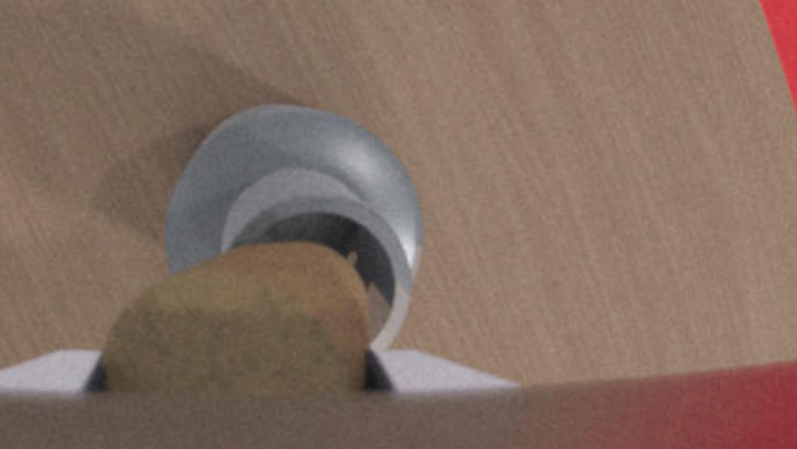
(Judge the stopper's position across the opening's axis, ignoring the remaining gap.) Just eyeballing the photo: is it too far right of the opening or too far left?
It's too far left.

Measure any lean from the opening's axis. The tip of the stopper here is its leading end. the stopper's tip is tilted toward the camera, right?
no

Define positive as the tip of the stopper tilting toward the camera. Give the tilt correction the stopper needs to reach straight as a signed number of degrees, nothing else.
7

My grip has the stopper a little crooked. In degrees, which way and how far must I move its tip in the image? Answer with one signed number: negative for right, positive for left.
16°

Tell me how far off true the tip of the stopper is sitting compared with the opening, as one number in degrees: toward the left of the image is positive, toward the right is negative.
-16°
